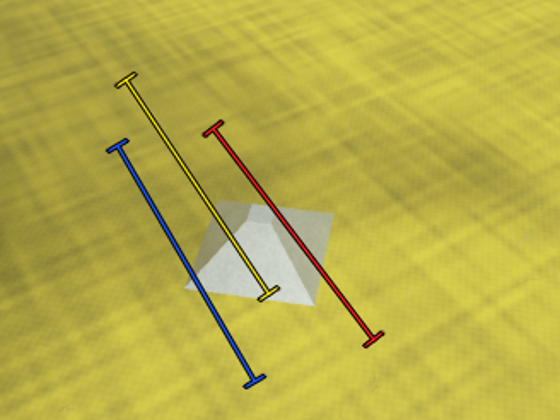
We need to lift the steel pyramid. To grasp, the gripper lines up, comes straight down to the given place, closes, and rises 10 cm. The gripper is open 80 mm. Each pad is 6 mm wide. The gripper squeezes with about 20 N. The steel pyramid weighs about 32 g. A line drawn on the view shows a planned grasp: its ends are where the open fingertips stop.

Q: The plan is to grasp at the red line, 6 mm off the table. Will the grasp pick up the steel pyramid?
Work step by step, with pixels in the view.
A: Open fingertips: [213, 128] and [373, 339]
Way in: clear.
The fingers overlap it by 5 mm from their tips.
They meet a corner or a slope.
That's too steep for friction to hold.
Answer: No
